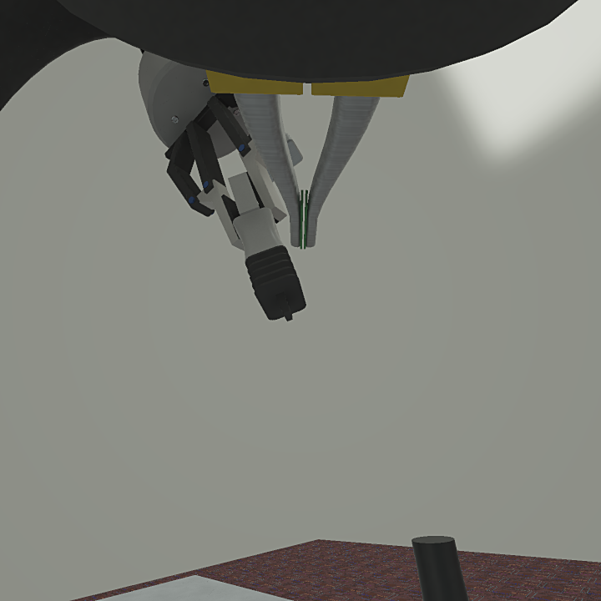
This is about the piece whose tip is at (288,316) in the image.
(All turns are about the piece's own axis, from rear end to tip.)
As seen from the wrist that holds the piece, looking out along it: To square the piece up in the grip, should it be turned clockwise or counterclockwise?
Clockwise

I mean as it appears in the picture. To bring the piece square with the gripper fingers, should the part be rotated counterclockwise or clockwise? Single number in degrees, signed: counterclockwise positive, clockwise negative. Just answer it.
27

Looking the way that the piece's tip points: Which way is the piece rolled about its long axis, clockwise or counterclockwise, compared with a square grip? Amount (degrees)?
27° counterclockwise

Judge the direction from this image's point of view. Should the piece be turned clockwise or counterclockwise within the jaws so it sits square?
Counterclockwise
